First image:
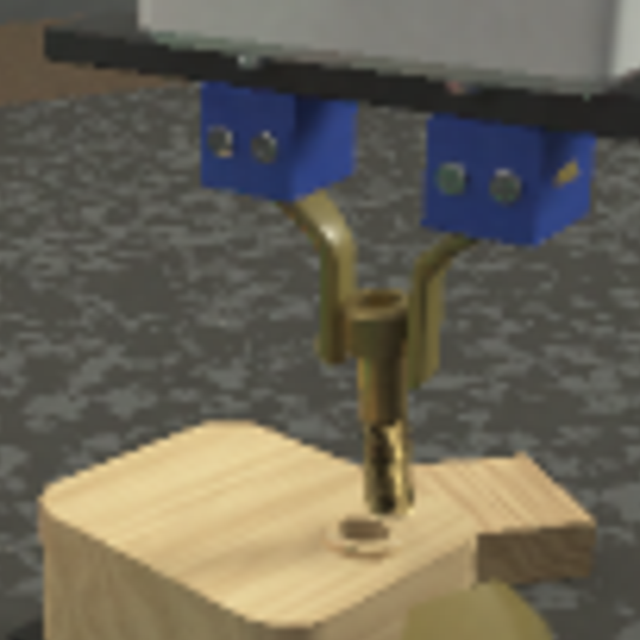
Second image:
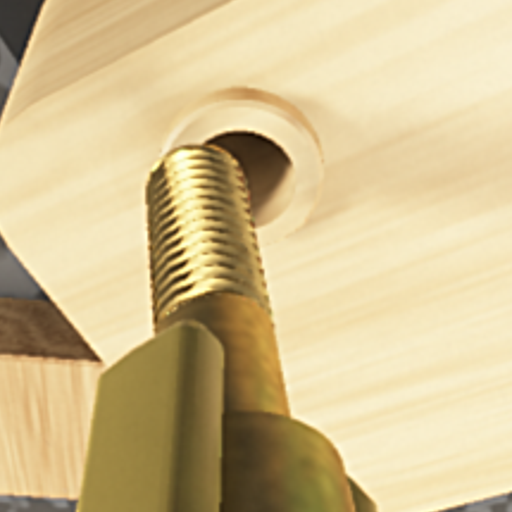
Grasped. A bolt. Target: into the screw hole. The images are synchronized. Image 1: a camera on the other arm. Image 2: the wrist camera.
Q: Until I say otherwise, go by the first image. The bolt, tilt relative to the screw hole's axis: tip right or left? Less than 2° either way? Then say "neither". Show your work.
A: Tip at [389, 507]
30 mm back along its center line: [381, 345]
If it were straight, that would be at [400, 340]
The difference has a component of 19.3 px left
At about 6.37 px/mm, that's 19.3 / 6.37 = 3.0 mm
Its rear end leans asin(3.0 / 30) = 6° that way, so its tip points right
Answer: Right

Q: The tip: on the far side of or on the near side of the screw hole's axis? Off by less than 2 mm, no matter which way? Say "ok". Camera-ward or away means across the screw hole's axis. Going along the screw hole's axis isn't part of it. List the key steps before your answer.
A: The first image: tip at [389, 507], screw hole at [363, 529]
The second image: tip at [195, 189], screw hole at [240, 182]
Let g be the gap along the axis, d the offset away from the first image's camera, and s the offset to the right in the first image
s ≈ 4.1 mm
In the first image it looks 4.1 mm out along the axis: 0.89 g + 0.46 d = 4.1
In the second image it looks 0.7 mm out along the axis: 0.53 g + 0.77 d - 0.36 s = 0.7
Solving: g = 4.9 mm, d = -0.5 mm
Answer: ok

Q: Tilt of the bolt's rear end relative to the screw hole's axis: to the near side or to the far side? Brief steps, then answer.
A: If it were straight, the bolt would be seen about 63° from end-on
It's seen about 59° from end-on
Its rear end leans 63 - 59 = 4° to the near side, so its tip points to the far side
Answer: Near side

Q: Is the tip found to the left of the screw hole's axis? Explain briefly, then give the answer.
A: Tip at [389, 507], screw hole at [363, 529]
Gap along the axis ≈ 5.0 mm
Pushed straight in, it lands at [387, 534]
Its miss has a component of 24.6 px right
Scale that way ≈ 6.04 px/mm
Offset = 24.6 / 6.04 = 4.1 mm
Answer: No

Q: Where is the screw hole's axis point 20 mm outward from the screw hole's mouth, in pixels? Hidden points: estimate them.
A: [370, 422]

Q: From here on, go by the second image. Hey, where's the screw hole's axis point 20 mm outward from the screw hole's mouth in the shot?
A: [234, 347]

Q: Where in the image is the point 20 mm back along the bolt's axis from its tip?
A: [218, 366]

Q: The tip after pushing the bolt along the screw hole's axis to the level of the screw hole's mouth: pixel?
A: [199, 154]

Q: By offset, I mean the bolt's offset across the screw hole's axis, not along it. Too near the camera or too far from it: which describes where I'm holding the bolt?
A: Too near the camera.

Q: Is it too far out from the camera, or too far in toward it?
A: Too far in toward the camera, 2.2 mm.
